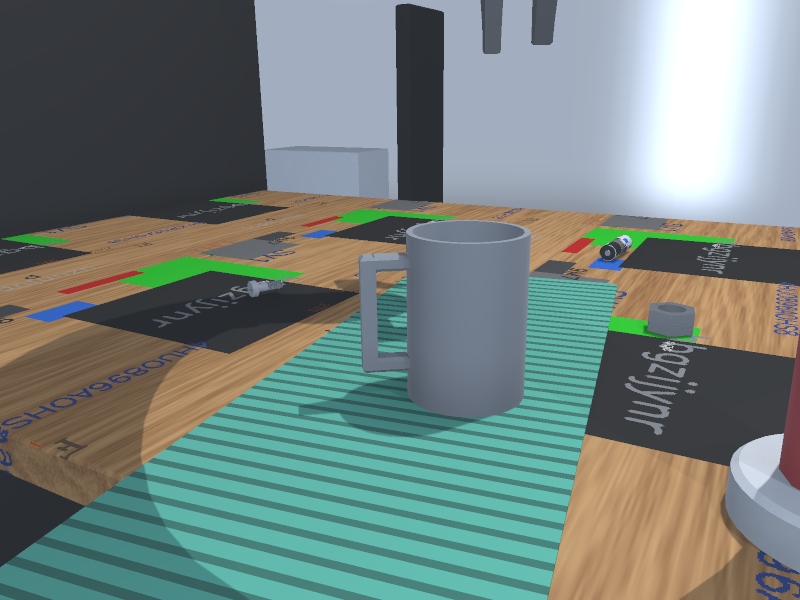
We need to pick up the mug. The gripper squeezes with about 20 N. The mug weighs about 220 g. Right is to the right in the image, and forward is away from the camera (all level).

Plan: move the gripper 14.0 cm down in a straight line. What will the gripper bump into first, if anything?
Nothing
